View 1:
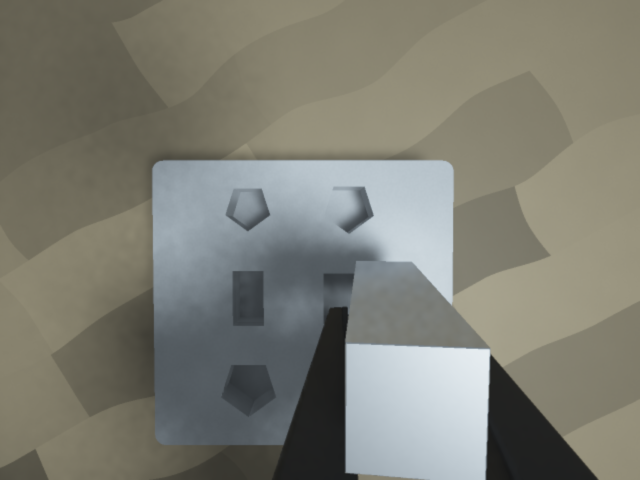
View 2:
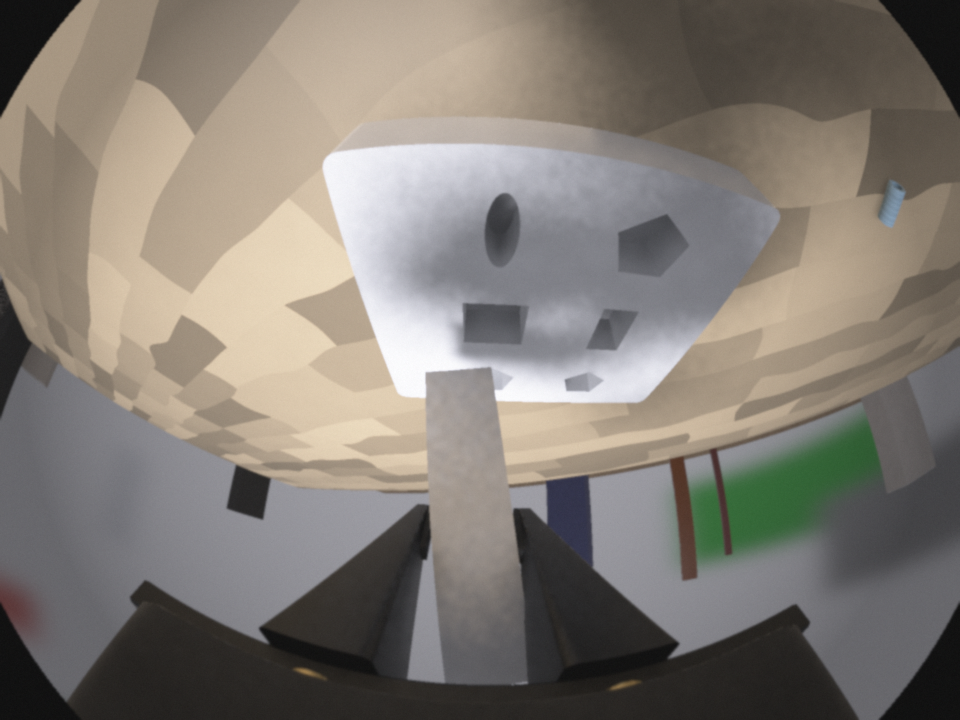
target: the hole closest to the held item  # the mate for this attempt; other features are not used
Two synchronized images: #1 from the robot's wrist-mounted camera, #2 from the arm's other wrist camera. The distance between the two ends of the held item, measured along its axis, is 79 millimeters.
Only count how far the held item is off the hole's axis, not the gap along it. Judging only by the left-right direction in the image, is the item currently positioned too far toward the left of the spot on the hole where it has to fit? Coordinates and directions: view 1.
No
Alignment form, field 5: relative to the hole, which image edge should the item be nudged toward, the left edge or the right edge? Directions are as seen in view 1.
Left edge
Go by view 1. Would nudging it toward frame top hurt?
Yes
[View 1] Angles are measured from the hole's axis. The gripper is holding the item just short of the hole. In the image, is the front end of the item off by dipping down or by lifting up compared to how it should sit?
up
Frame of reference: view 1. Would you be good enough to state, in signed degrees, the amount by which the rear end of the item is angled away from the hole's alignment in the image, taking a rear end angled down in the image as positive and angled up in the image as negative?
+3°
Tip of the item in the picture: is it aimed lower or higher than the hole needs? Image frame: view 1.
higher
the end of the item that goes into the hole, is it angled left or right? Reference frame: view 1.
right
